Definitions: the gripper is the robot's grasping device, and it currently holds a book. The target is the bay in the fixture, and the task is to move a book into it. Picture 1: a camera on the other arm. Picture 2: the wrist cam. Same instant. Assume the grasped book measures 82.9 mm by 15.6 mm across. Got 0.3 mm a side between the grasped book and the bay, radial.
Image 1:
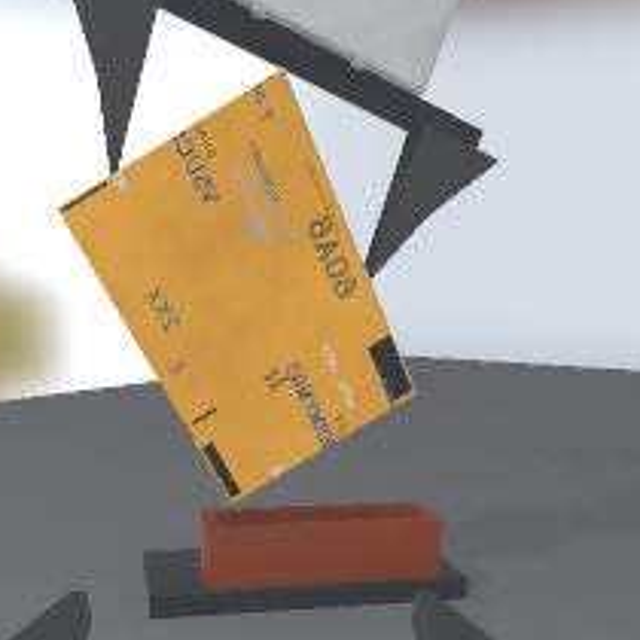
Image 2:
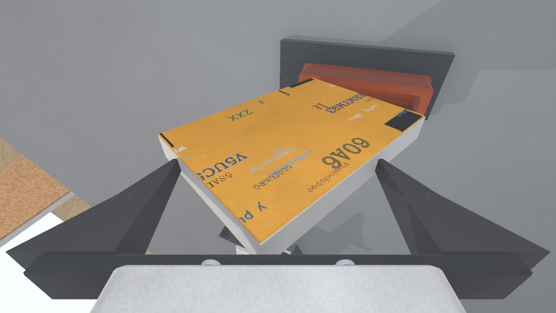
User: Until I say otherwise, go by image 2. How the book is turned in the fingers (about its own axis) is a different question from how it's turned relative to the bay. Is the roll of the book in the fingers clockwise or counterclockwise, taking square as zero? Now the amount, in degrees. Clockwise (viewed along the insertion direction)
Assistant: Counterclockwise, 1°
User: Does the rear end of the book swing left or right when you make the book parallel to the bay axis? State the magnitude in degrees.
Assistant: Right, 30°
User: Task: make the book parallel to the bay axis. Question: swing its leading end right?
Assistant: No
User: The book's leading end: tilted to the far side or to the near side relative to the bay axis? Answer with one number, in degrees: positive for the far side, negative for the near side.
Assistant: 0
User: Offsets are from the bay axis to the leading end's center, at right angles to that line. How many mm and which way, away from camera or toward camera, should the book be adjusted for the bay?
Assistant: 7 mm away from the camera.
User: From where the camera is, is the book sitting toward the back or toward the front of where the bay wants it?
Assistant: front
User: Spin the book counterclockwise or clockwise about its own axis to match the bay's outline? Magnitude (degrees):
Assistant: Clockwise, 1°
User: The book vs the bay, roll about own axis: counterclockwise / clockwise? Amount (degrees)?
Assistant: Counterclockwise, 1°
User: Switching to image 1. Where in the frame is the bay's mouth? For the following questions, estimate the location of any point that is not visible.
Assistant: [320, 515]
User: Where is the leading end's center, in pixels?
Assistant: [318, 444]
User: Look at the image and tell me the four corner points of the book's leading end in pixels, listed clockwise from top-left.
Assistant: [225, 493], [401, 388], [416, 393], [232, 503]
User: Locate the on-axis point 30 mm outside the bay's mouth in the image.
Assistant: [325, 440]
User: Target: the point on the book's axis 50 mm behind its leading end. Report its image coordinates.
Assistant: [259, 327]
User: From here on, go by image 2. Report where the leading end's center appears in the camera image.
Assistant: [357, 104]
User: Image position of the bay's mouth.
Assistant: [358, 98]
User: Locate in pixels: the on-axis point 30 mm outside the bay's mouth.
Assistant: [355, 115]
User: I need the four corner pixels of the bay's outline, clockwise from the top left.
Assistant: [305, 81], [422, 96], [414, 117], [304, 101]
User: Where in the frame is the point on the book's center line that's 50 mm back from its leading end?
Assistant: [305, 131]
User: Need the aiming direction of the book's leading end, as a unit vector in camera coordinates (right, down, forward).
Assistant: [0.74, -0.42, 0.52]
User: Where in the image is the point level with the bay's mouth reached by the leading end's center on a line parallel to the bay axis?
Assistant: [359, 89]
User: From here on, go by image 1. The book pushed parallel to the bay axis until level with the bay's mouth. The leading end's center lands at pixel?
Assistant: [314, 510]
